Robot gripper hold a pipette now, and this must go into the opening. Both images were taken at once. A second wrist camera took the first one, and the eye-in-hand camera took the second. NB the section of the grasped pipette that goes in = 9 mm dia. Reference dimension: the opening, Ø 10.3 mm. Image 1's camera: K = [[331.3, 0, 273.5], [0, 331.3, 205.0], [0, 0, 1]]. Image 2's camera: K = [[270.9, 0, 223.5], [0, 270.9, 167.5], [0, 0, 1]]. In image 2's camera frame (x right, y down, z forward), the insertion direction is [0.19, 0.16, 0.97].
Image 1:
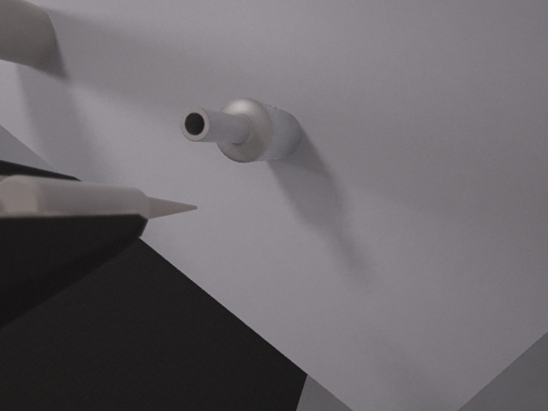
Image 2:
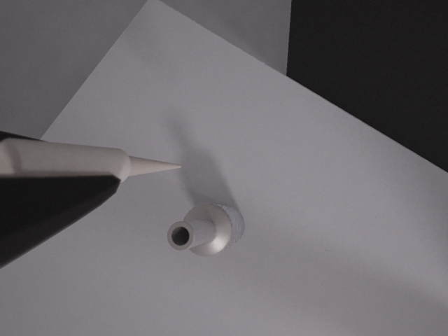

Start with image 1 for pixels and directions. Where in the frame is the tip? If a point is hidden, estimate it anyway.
[195, 207]
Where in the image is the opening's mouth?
[194, 124]
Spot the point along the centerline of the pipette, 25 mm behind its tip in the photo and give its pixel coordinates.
[169, 207]
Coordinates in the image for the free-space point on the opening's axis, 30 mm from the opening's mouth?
[152, 118]
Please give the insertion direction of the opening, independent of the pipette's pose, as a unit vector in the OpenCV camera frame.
[0.30, -0.16, 0.94]
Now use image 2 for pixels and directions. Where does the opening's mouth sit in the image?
[180, 236]
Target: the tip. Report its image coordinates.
[179, 166]
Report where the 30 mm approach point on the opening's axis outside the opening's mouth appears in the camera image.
[156, 241]
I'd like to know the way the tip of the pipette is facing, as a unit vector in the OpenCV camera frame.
[0.32, 0.00, 0.95]
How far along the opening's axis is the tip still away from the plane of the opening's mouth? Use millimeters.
6.0 mm
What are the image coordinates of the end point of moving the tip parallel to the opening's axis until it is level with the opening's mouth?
[183, 167]
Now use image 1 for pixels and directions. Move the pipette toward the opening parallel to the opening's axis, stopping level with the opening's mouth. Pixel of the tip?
[202, 205]
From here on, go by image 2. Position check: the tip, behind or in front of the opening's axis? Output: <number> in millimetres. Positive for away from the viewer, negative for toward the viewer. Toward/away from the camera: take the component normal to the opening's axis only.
4.0
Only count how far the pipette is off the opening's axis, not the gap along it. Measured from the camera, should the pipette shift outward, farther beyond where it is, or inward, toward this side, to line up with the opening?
Inward
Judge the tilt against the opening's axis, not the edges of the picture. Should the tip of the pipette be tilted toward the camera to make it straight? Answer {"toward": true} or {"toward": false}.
{"toward": false}
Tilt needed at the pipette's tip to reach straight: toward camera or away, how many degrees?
Away, 7°
